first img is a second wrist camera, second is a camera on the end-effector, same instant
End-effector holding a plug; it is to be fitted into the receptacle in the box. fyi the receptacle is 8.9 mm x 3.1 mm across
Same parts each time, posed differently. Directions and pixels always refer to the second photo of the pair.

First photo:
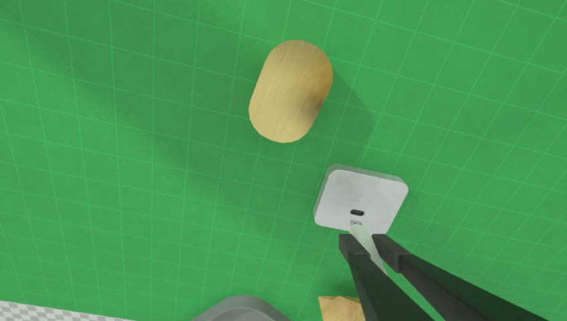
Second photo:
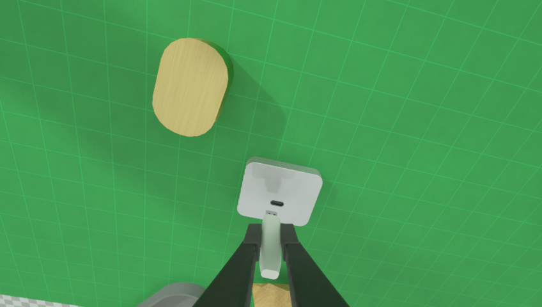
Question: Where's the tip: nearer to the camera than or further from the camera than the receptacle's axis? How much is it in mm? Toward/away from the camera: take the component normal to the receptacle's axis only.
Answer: 0.8 mm nearer

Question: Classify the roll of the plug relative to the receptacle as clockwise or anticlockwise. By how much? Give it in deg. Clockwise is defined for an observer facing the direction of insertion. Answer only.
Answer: 2 deg clockwise

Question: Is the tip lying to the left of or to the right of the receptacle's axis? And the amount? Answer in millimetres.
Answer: 3.9 mm left

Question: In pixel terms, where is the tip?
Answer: (271, 212)

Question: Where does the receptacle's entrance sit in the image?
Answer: (277, 203)

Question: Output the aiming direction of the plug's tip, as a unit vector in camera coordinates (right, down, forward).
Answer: [0.02, -0.45, 0.89]

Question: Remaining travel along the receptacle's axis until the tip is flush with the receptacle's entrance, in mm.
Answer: 10.7 mm

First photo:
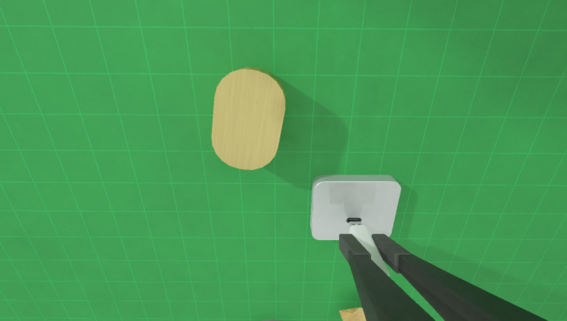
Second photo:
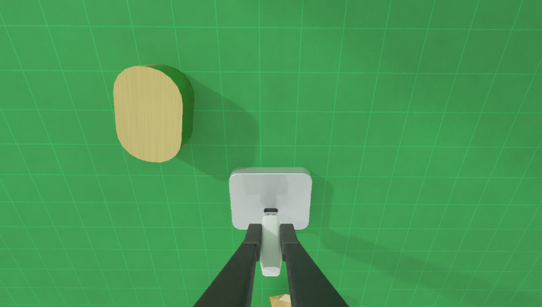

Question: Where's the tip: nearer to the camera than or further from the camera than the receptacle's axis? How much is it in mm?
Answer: 0.0 mm

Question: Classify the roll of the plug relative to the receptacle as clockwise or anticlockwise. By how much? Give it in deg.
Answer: 0 deg

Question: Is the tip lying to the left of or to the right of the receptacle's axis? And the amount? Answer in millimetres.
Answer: 0.0 mm

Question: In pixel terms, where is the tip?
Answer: (270, 213)

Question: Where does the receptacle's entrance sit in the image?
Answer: (270, 210)

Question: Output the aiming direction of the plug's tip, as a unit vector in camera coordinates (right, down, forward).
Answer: [0.00, -0.40, 0.92]

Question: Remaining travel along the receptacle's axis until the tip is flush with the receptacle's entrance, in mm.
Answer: 2.6 mm

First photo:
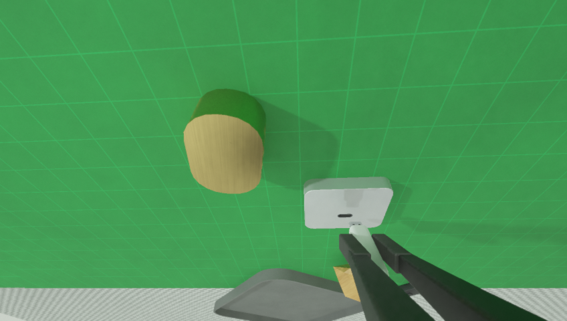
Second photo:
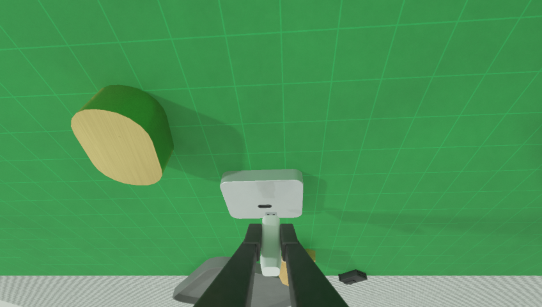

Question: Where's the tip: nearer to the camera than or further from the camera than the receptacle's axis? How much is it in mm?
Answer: 4.1 mm nearer

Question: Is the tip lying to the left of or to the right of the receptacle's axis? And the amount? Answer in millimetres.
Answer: 4.5 mm right

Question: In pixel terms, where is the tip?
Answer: (271, 213)

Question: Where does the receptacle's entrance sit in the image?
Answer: (264, 206)

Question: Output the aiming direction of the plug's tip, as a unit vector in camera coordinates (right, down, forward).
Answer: [0.00, -0.40, 0.92]

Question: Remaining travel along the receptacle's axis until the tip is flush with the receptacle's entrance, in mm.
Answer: 7.8 mm

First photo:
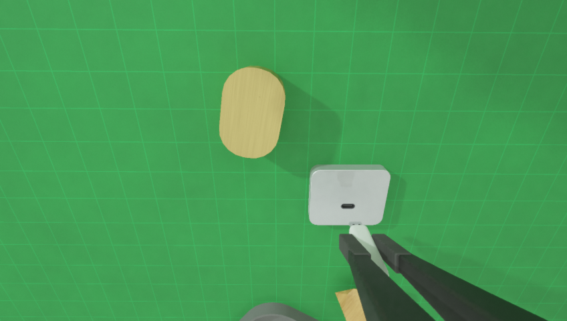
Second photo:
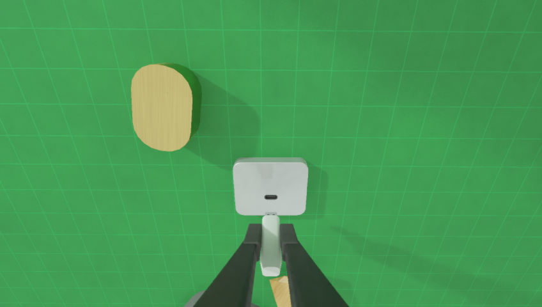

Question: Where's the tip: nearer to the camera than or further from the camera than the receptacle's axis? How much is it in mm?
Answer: 0.0 mm

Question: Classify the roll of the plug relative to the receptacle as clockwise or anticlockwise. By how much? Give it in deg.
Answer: 0 deg

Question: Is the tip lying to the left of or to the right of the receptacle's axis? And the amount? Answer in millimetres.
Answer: 0.0 mm

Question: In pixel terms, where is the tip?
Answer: (271, 213)

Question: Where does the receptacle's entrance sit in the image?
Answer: (271, 197)

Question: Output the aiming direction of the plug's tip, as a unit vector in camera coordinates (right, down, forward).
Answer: [0.00, -0.40, 0.92]

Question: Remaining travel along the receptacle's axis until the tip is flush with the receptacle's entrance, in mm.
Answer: 19.1 mm

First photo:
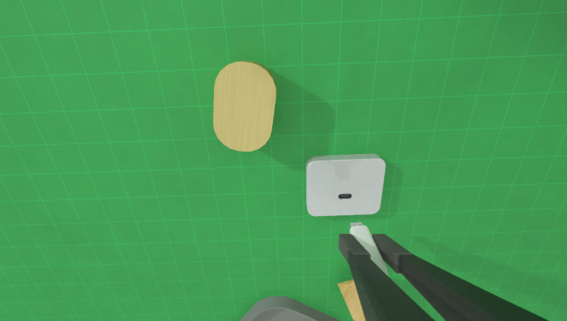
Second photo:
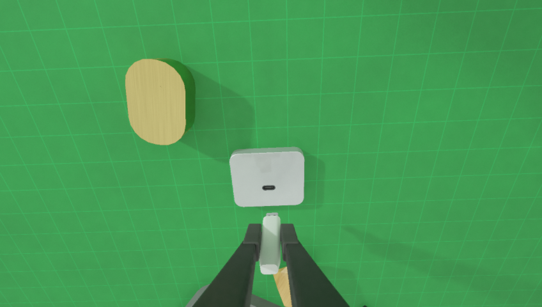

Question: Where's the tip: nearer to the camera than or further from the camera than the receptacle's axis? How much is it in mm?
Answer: 6.5 mm further

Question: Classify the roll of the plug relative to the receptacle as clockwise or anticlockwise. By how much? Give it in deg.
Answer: 3 deg anticlockwise

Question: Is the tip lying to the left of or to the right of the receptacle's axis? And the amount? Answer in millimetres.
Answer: 2.6 mm right

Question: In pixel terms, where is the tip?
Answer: (272, 214)

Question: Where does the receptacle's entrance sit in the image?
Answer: (268, 187)

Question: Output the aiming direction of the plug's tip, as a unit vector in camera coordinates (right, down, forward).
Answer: [0.04, -0.35, 0.93]

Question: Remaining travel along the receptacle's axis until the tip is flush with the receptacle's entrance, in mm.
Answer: 23.4 mm
